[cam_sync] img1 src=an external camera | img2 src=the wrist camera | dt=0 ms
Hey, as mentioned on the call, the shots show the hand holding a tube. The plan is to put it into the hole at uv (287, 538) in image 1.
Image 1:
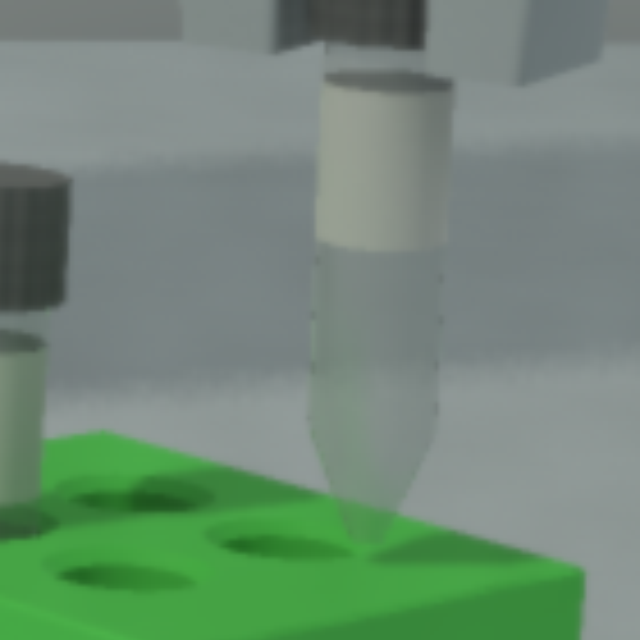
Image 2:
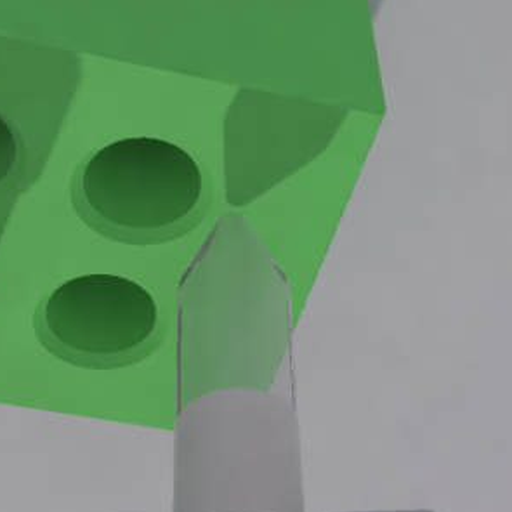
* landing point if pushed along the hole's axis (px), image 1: (365, 562)
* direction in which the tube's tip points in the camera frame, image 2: [-0.05, -0.64, 0.77]
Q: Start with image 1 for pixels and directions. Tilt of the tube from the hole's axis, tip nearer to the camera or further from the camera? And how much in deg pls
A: further, 2°
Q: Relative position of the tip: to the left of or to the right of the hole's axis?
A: right
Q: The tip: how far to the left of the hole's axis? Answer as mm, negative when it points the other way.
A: -5.8
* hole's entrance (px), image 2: (142, 191)
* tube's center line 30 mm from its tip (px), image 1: (386, 130)
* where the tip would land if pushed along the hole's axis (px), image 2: (231, 209)
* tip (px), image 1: (366, 540)
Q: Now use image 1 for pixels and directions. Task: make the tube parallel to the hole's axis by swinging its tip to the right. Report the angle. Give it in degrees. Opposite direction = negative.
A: -1
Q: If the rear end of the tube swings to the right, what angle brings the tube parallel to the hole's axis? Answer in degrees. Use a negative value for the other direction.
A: 1
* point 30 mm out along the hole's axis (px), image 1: (314, 134)
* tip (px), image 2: (231, 222)
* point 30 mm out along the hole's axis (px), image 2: (131, 467)
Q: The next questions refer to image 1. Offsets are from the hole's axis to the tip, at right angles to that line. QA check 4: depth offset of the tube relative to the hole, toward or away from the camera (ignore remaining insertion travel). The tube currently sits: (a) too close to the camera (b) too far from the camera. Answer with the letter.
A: a
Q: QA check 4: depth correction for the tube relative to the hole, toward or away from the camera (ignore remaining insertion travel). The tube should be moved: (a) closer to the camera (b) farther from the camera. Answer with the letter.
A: b
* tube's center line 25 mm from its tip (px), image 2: (237, 458)
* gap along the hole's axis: 1.6 mm
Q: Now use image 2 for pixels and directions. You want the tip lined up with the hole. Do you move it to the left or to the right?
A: left
